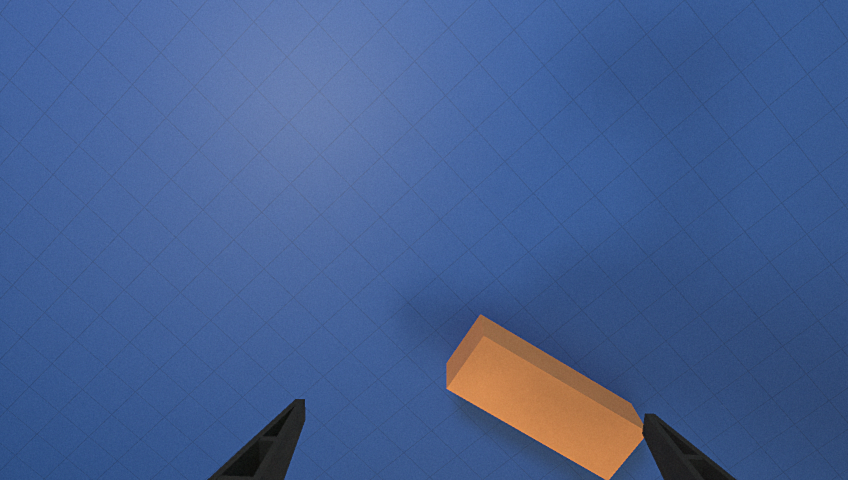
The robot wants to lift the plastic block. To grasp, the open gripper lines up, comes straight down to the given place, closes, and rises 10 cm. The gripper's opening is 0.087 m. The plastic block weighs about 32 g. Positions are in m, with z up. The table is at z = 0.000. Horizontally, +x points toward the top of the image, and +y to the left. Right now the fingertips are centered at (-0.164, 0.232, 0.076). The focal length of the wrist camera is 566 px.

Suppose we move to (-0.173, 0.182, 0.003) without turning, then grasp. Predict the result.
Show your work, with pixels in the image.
Open fingertips: (480, 329) and (709, 338)
Their height above the table: 0.003 m
Way in: a finger hits the plastic block at (476, 345).
Answer: A finger hits the plastic block on the way in.
